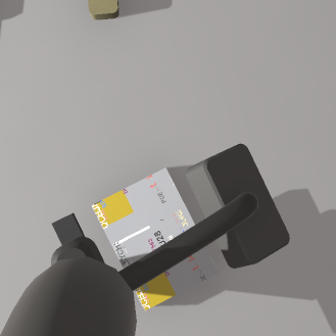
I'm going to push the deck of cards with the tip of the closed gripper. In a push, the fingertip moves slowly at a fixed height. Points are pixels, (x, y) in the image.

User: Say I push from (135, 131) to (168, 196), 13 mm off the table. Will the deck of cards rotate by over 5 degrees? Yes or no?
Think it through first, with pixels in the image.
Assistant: In the image, it goes mostly down.
The center of mass is at (155, 237).
The push's line passes right of the center of mass.
Pushing down, right of the center of mass, turns it clockwise.
Answer: Yes
